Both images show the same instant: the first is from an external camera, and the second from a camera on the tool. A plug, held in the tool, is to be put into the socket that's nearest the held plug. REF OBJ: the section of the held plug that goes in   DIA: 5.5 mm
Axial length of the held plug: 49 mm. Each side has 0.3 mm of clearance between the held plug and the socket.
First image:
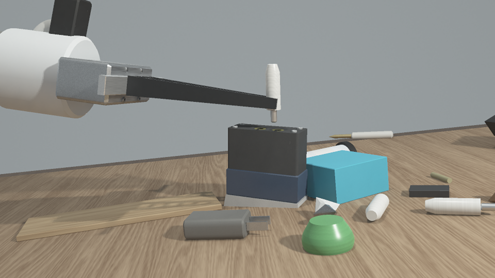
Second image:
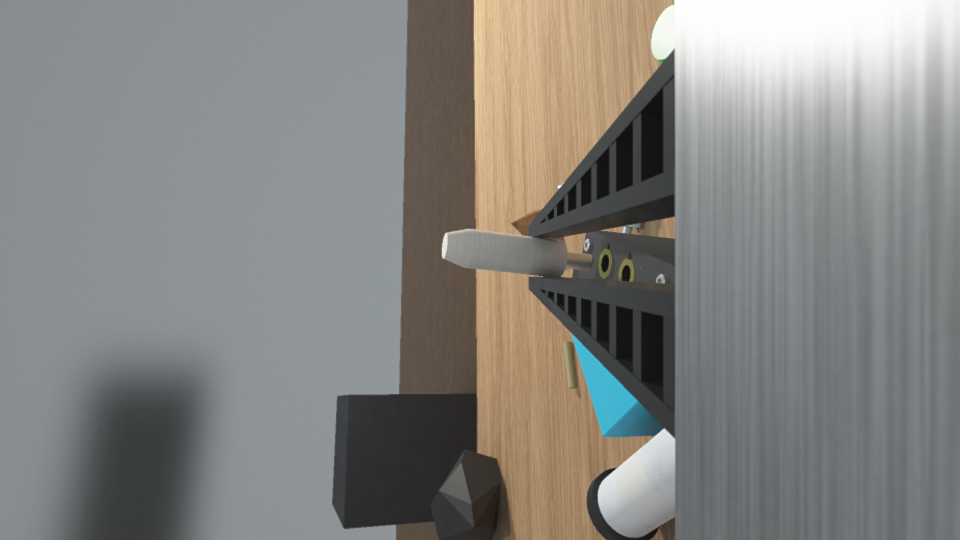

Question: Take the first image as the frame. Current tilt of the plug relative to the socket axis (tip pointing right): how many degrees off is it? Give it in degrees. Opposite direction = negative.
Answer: 2.4

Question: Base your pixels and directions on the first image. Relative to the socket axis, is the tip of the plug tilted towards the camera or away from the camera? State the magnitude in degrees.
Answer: 0.7 degrees away

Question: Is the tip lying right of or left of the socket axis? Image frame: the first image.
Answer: Left

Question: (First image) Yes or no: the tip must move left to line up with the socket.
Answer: No
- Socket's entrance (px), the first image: (277, 130)
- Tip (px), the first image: (273, 122)
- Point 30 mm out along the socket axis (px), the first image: (278, 94)
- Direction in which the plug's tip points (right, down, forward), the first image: [0.04, 0.98, 0.20]
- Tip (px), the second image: (591, 262)
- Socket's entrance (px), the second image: (605, 263)
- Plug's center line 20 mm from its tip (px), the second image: (533, 256)
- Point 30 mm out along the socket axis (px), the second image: (519, 255)
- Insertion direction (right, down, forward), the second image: [0.97, 0.09, 0.22]
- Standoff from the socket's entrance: 7 mm
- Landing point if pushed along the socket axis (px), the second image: (609, 264)
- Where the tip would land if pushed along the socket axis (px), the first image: (273, 129)
